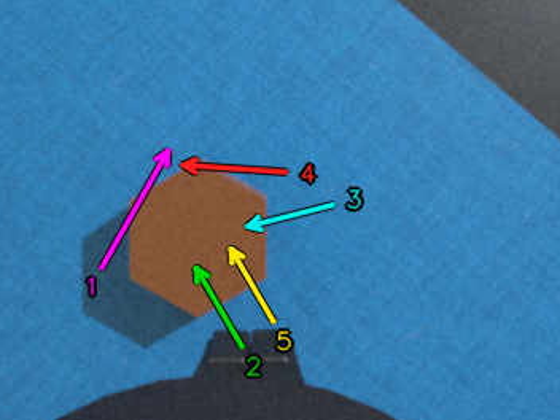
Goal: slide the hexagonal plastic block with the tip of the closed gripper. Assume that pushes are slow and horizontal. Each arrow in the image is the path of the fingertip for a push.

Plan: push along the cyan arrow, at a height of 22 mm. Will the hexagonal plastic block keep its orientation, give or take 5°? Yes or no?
Yes
